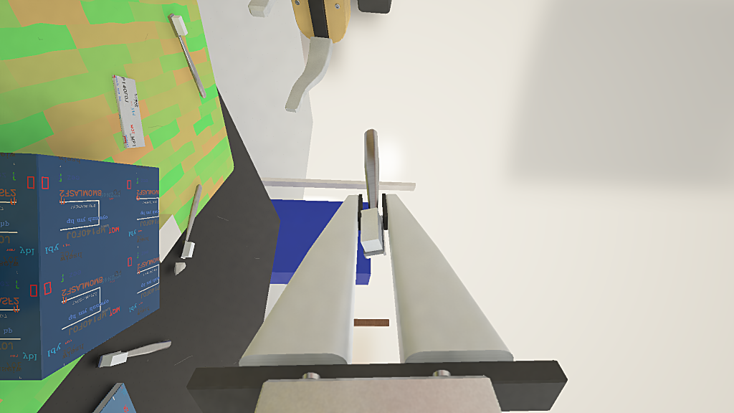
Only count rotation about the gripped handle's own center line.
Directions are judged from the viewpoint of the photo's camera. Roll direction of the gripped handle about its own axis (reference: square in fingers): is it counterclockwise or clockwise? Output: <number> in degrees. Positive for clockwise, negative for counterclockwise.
-13

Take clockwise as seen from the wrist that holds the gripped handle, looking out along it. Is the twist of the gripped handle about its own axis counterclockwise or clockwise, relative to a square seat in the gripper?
Counterclockwise

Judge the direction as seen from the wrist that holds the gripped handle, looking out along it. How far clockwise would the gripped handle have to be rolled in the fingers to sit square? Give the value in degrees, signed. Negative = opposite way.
+13
